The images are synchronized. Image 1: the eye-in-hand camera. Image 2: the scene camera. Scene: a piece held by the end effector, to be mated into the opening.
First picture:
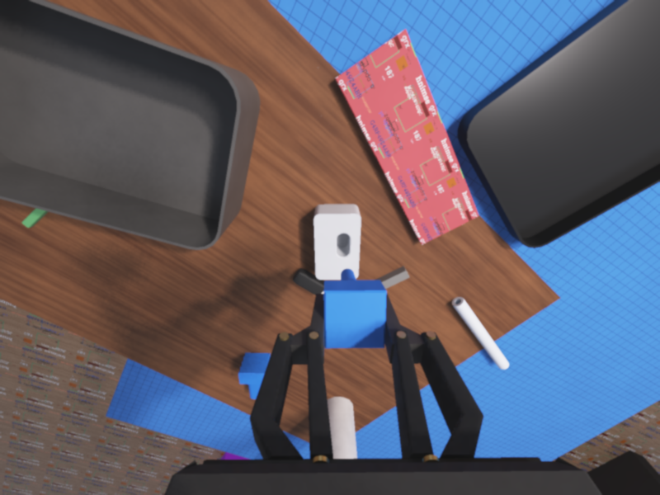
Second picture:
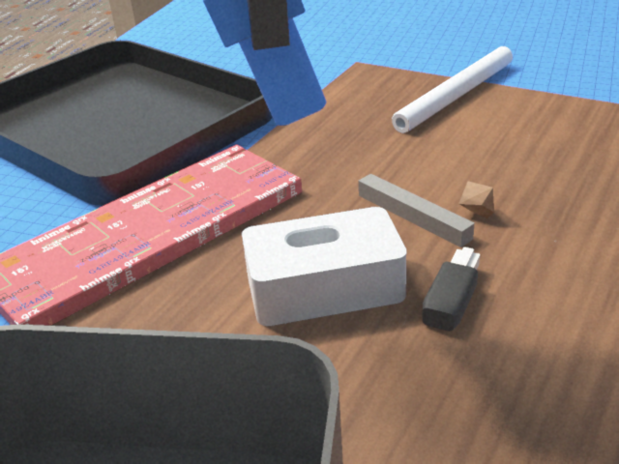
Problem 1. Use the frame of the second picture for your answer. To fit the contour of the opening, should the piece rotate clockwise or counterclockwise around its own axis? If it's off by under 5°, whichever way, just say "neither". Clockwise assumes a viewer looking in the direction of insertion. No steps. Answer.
neither
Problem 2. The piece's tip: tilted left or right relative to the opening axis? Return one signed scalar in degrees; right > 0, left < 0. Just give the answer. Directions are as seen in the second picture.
17
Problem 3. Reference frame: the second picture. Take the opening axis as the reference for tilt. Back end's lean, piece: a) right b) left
b
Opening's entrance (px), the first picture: [343, 245]
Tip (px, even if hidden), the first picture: [347, 283]
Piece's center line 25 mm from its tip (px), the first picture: [349, 293]
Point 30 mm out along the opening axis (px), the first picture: [344, 261]
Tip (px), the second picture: [301, 114]
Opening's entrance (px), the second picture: [313, 236]
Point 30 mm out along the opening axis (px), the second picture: [309, 183]
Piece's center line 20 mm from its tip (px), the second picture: [284, 75]
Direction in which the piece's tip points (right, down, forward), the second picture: [0.35, 0.73, 0.58]
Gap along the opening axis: 66 mm
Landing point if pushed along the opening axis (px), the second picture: [310, 236]
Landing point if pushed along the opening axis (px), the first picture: [343, 244]
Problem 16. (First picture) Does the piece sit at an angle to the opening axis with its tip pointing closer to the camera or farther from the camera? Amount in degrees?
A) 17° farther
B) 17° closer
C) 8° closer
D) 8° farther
A
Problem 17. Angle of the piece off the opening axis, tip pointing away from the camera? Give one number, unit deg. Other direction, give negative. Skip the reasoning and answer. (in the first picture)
17
